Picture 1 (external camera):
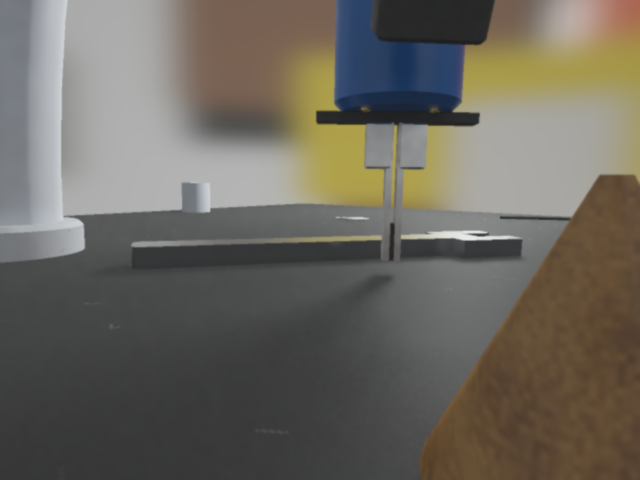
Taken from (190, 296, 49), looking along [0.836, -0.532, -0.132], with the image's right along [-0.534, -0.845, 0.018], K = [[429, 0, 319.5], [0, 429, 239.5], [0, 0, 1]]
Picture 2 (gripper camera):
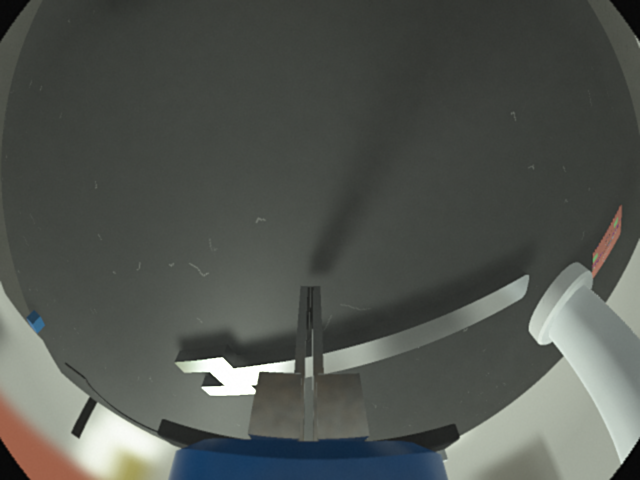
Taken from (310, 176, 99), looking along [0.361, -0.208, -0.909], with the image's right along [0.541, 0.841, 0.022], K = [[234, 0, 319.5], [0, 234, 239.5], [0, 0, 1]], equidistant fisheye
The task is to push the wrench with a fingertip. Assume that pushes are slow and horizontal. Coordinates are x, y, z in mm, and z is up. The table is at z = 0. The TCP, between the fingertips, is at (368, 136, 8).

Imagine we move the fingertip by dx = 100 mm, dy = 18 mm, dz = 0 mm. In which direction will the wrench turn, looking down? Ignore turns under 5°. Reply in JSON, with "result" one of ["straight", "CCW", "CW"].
{"result": "CW"}
